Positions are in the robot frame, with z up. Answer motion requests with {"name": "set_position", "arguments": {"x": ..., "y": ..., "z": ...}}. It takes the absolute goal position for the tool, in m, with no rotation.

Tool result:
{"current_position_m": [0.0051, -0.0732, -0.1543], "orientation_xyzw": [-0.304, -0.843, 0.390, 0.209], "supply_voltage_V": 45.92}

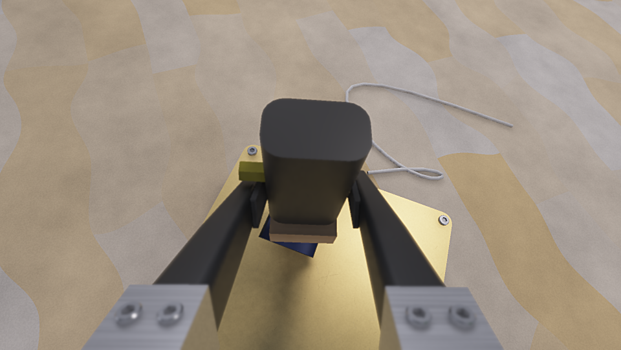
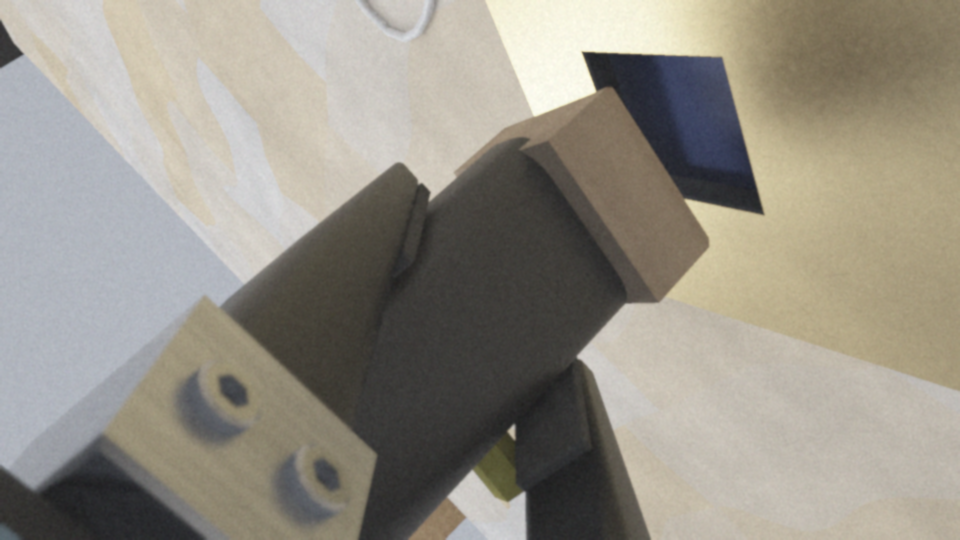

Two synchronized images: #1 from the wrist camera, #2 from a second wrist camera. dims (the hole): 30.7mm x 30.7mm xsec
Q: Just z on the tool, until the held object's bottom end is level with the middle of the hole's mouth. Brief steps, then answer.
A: Now at [0.0051, -0.0732, -0.1543]
Move by [0.0000, 0.0000, -0.0185]
x: 0.0051 + 0.0000 = 0.0051
y: -0.0732 + 0.0000 = -0.0732
z: -0.1543 - 0.0185 = -0.1728
Final answer: {"name": "set_position", "arguments": {"x": 0.0051, "y": -0.0732, "z": -0.1728}}

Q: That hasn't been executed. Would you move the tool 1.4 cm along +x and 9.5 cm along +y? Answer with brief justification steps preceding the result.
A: Now at [0.0051, -0.0732, -0.1543]
Move by [0.0140, 0.0950, 0.0000]
x: 0.0051 + 0.0140 = 0.0191
y: -0.0732 + 0.0950 = 0.0218
z: -0.1543 + 0.0000 = -0.1543
Final answer: {"name": "set_position", "arguments": {"x": 0.0191, "y": 0.0218, "z": -0.1543}}
